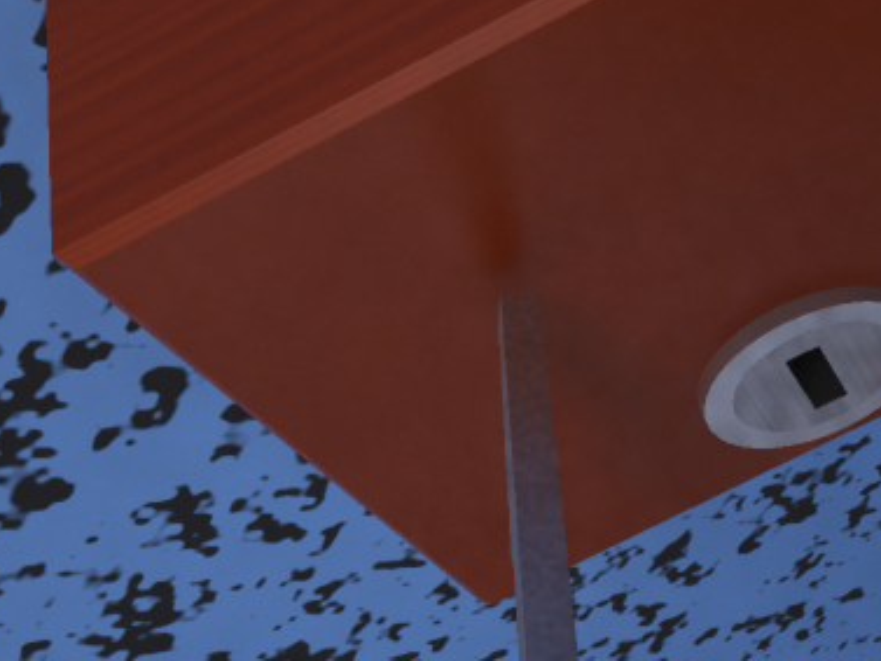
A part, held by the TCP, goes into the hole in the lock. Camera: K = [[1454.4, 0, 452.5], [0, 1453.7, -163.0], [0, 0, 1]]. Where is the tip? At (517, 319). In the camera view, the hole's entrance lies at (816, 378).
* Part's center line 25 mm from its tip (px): (542, 619)
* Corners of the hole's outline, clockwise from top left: (784, 361), (818, 345), (847, 393), (815, 409)
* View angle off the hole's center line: 63°
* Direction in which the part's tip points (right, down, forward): [-0.02, -0.37, 0.93]

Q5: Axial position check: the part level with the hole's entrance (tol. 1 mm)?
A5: Yes
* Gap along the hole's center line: 0.8 mm
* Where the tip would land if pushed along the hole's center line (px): (514, 310)

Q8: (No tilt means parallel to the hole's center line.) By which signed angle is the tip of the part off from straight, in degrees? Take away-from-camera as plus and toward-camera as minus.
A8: +19°

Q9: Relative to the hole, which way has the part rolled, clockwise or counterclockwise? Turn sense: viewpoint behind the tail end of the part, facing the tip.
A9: Clockwise

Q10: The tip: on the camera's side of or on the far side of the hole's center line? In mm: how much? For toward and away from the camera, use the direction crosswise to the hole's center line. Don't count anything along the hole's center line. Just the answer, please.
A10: Camera's side, 25.6 mm
